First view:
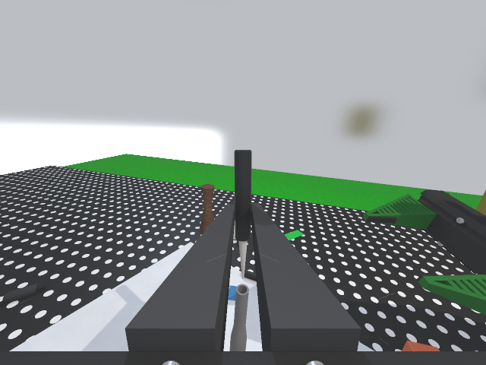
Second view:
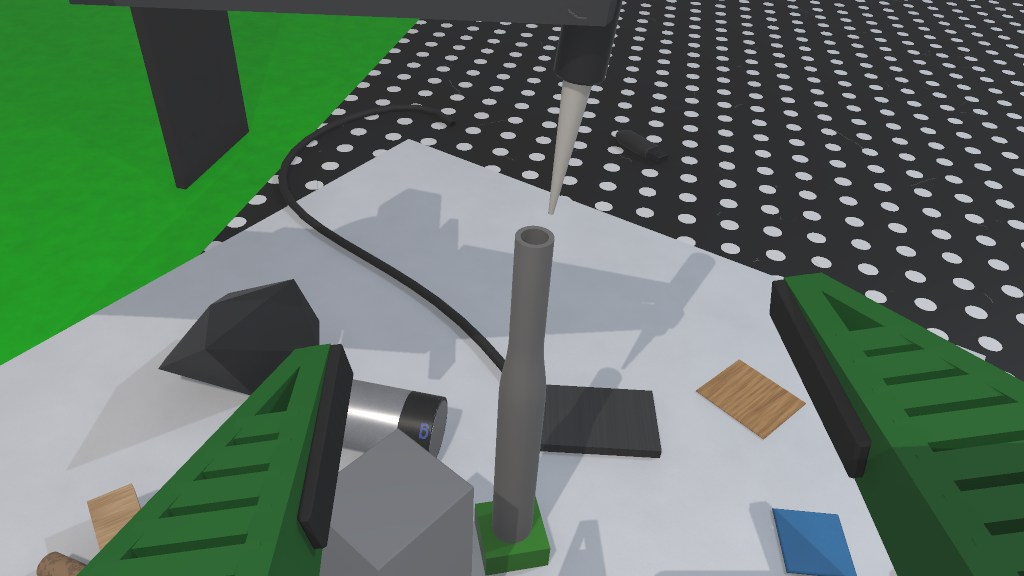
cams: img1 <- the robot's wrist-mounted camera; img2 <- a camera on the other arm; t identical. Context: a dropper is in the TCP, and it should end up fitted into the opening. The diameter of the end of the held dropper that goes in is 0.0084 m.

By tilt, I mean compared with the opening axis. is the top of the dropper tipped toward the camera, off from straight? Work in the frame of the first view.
no
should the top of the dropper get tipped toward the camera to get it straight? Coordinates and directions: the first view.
yes
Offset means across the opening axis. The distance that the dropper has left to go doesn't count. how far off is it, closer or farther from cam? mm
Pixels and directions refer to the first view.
farther, 4.3 mm
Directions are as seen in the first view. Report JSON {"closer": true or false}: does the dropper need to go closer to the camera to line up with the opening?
{"closer": true}
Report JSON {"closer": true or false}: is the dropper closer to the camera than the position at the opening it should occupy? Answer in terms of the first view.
{"closer": false}
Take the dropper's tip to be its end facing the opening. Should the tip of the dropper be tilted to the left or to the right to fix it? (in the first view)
The tip should be tilted to the left.
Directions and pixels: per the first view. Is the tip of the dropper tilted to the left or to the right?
The tip is tilted to the right.
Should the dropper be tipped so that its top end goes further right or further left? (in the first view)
right
